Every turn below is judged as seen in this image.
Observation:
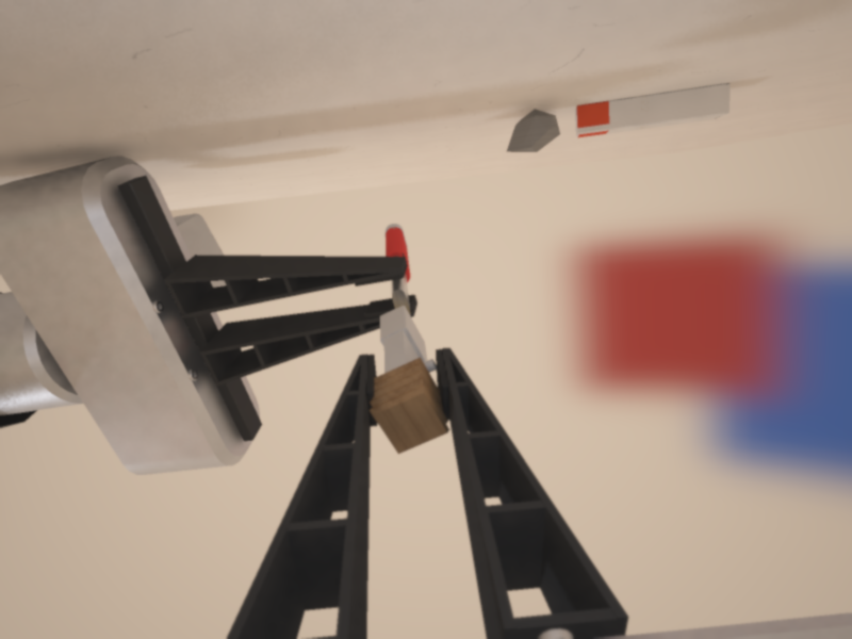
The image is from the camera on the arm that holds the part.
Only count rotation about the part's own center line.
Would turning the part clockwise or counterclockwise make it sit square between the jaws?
clockwise

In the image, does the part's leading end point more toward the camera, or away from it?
away

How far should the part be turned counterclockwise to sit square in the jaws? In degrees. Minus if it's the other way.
-23
